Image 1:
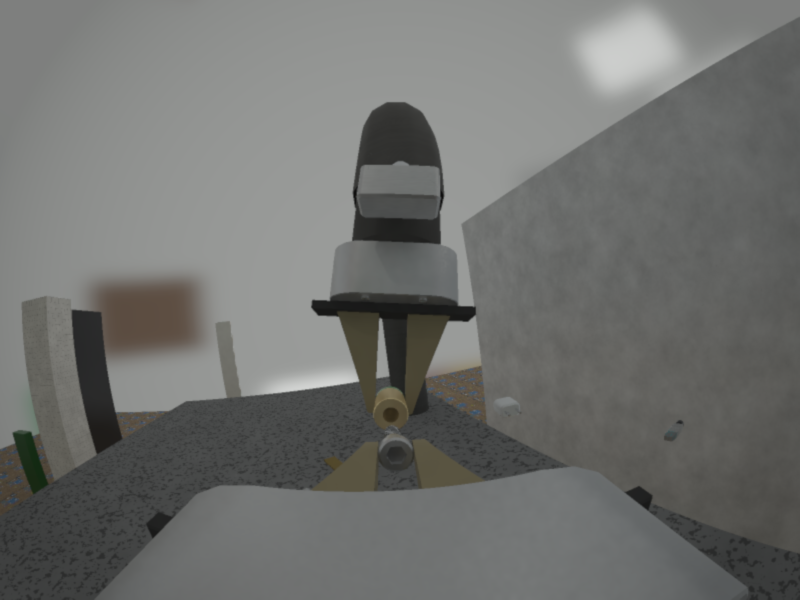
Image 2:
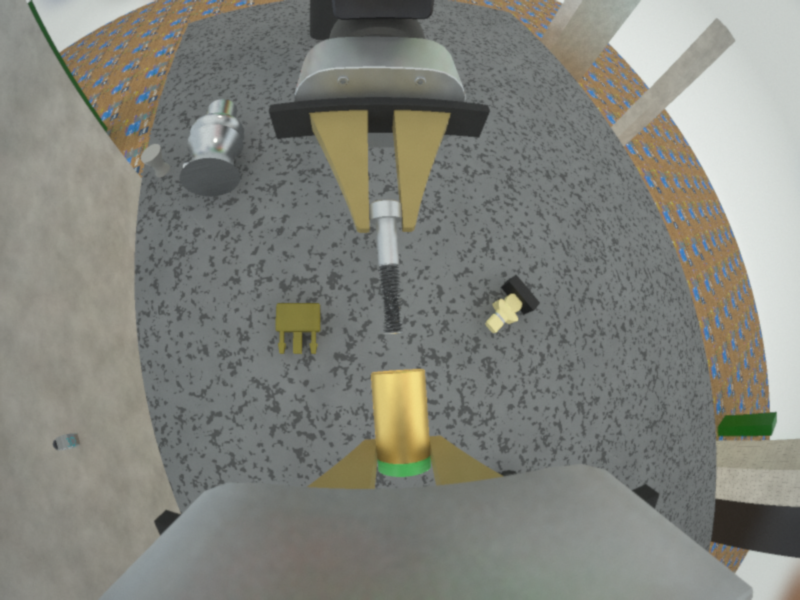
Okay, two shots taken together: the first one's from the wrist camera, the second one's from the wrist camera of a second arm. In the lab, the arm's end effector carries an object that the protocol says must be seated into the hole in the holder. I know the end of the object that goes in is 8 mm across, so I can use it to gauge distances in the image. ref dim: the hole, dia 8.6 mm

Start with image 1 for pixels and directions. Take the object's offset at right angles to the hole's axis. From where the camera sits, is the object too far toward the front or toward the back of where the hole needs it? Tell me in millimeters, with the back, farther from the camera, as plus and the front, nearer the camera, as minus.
+6 mm
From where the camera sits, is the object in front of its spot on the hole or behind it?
behind
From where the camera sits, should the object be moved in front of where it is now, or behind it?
in front
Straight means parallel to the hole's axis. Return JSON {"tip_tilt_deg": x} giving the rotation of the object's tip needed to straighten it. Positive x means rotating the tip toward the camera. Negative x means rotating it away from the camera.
{"tip_tilt_deg": 9}
